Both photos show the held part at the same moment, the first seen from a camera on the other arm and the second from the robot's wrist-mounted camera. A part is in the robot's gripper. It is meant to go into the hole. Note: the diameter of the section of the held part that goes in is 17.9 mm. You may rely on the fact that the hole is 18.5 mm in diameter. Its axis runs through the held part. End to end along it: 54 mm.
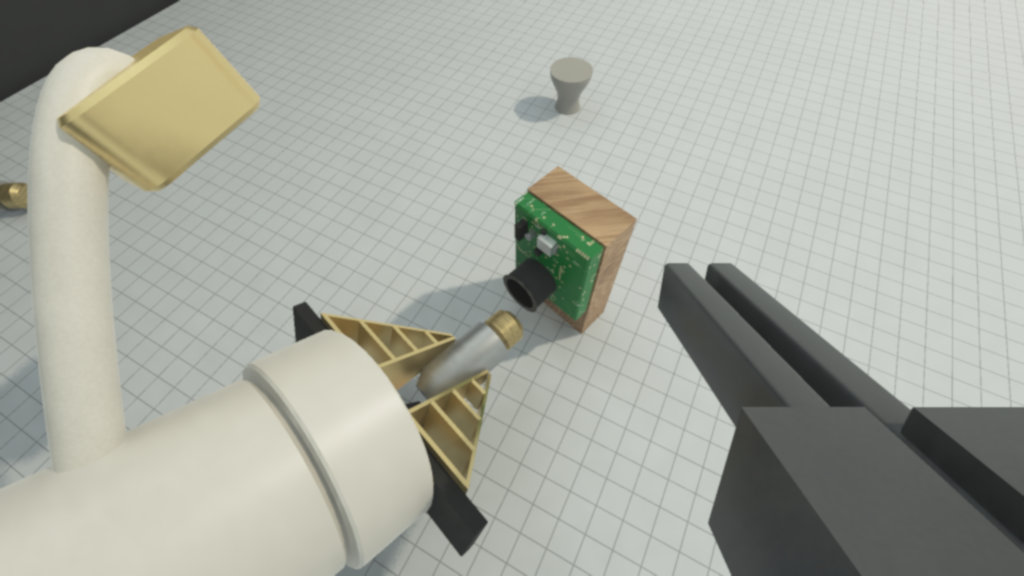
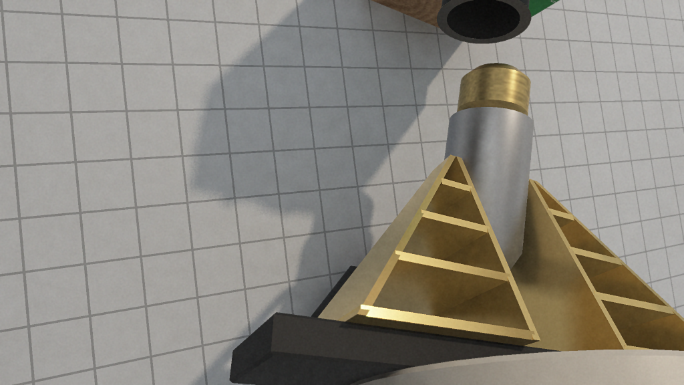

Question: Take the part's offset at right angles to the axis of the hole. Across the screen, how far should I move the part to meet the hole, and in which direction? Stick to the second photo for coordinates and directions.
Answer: 4.9 mm to the left
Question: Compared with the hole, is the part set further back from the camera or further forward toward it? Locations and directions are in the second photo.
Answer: Further back
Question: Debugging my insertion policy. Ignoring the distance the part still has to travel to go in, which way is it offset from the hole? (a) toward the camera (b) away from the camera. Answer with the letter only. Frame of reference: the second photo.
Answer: b
